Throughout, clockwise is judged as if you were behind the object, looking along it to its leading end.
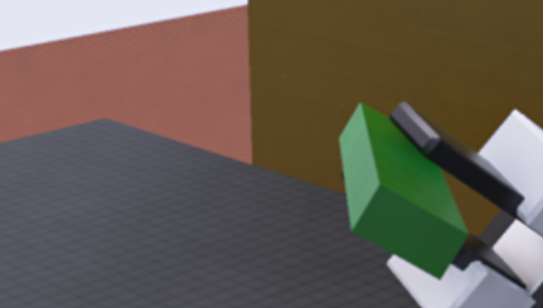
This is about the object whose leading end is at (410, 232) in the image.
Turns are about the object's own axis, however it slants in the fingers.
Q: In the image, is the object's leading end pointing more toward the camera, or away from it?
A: toward
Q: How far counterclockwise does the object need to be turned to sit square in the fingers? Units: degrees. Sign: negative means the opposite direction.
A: 9
